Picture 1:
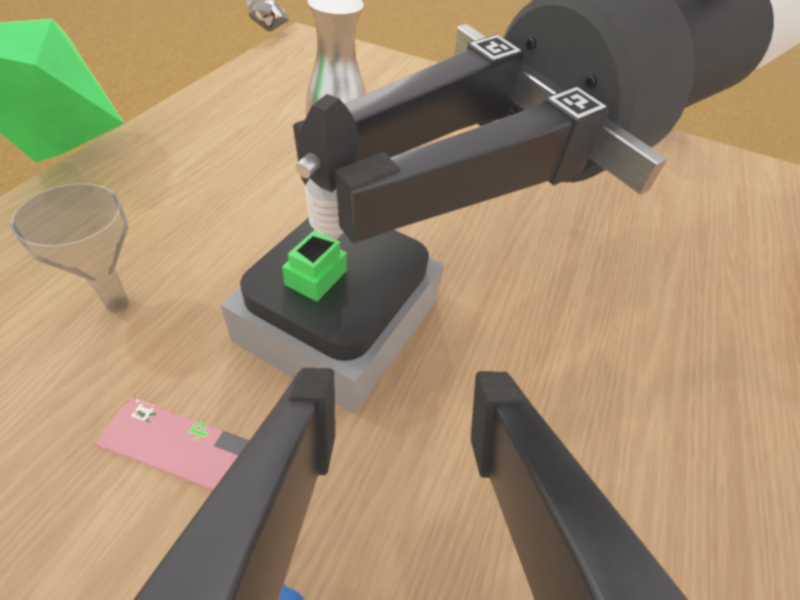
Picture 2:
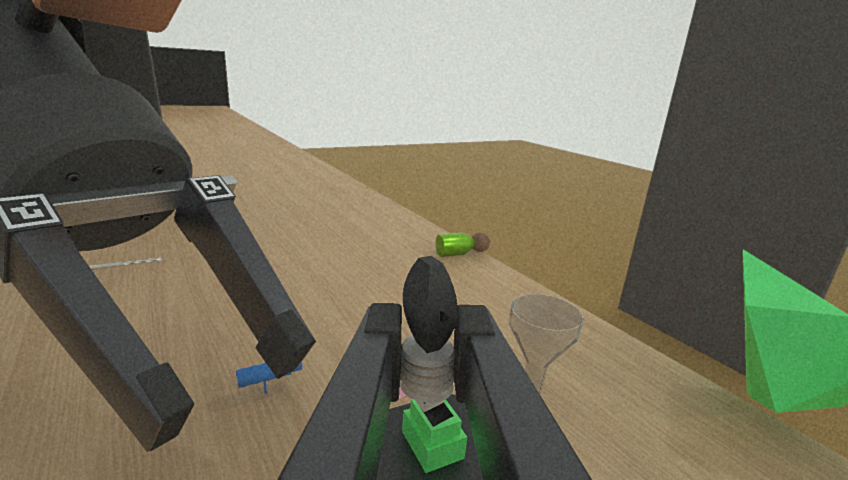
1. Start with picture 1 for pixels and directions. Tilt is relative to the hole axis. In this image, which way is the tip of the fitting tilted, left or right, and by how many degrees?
Right, 3 degrees
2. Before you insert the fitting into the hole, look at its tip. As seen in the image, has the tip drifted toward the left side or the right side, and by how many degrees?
The right side, 3 degrees
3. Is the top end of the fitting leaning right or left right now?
Left
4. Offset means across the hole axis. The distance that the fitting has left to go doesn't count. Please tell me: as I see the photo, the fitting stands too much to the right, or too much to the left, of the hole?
Too much to the right
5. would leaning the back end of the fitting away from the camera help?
yes
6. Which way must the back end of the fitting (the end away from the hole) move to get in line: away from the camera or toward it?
Away from the camera
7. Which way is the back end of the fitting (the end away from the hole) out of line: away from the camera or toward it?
Toward it
